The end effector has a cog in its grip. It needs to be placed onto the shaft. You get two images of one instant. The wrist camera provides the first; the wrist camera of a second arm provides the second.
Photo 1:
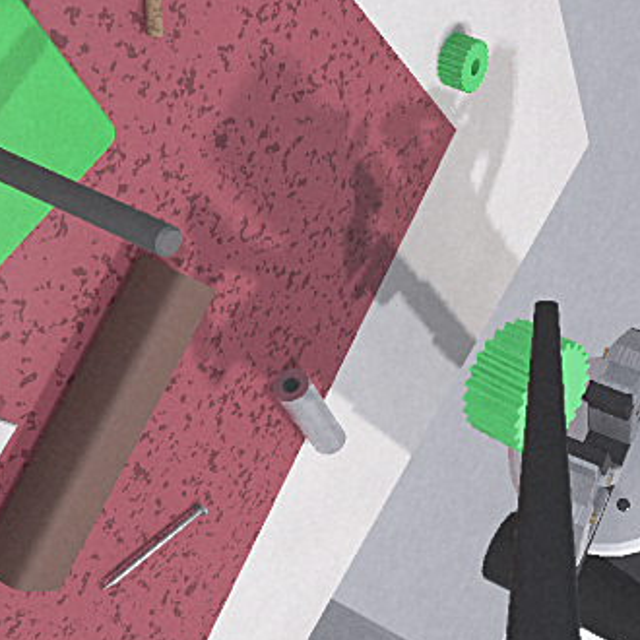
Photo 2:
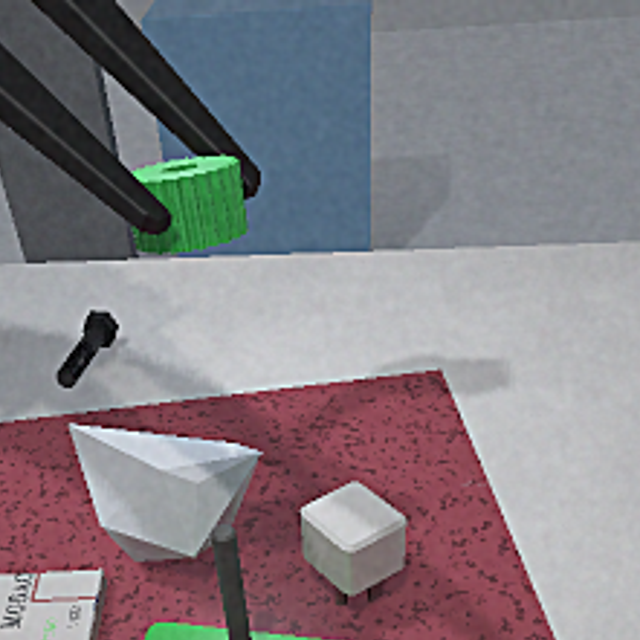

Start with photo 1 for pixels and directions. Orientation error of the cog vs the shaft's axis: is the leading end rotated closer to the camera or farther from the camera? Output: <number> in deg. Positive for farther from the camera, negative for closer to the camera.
+11

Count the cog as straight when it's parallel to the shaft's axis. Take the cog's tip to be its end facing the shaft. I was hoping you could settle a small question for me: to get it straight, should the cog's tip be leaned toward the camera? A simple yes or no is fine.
Yes

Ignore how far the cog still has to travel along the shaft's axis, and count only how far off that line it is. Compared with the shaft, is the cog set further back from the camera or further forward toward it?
Further back

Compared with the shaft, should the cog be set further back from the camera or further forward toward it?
Further forward
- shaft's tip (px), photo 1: (171, 242)
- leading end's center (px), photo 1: (502, 374)
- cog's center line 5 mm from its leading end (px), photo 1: (522, 385)
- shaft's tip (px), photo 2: (222, 530)
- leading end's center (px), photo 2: (192, 238)
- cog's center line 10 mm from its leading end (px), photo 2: (182, 181)
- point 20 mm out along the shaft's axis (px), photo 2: (212, 468)
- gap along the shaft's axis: 77 mm
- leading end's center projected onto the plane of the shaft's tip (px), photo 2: (236, 537)
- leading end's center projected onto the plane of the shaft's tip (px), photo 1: (188, 233)
